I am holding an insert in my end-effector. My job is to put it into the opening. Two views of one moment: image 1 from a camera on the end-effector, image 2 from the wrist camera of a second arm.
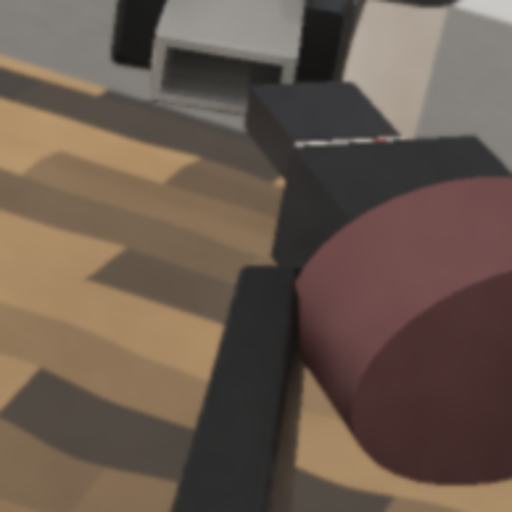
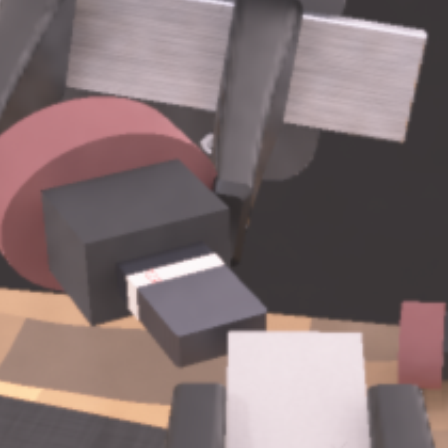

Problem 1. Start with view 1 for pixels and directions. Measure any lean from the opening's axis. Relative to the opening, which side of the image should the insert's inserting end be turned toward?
Right
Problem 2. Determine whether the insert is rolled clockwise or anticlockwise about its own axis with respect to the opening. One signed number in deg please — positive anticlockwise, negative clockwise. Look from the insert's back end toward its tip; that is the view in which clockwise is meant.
1
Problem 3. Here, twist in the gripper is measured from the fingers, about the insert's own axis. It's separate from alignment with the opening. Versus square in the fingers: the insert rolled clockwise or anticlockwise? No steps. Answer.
clockwise
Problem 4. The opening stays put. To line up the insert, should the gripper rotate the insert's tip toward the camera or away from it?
Rotate the tip 7° away from the camera.
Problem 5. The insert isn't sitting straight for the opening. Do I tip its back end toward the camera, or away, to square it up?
Toward
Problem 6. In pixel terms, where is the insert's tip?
(297, 102)
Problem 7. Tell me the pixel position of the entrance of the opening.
(221, 79)
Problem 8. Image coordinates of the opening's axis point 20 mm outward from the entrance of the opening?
(205, 144)
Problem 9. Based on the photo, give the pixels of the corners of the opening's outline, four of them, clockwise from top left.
(166, 46), (283, 65), (276, 111), (159, 92)
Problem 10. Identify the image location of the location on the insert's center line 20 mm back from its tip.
(375, 196)
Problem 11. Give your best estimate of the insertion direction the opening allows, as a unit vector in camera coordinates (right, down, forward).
[0.02, -0.39, 0.92]
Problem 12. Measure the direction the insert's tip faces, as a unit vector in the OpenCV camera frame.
[-0.41, -0.52, 0.75]
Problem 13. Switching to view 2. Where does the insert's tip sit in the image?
(223, 340)
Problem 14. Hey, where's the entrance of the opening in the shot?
(294, 356)
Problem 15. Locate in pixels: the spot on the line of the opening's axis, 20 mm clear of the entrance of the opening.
(291, 256)
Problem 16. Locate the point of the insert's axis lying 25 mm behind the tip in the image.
(144, 250)
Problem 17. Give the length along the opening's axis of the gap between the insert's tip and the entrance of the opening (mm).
3.0
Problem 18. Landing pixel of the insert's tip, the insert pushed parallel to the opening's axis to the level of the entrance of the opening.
(223, 356)
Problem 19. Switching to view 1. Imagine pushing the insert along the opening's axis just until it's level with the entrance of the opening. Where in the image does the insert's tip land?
(298, 92)
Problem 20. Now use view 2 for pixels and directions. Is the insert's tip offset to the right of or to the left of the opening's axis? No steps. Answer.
left
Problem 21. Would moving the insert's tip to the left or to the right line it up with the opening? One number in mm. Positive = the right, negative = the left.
8.5
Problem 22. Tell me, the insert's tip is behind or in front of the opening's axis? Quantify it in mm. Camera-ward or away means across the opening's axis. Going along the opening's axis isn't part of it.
0.1 mm behind
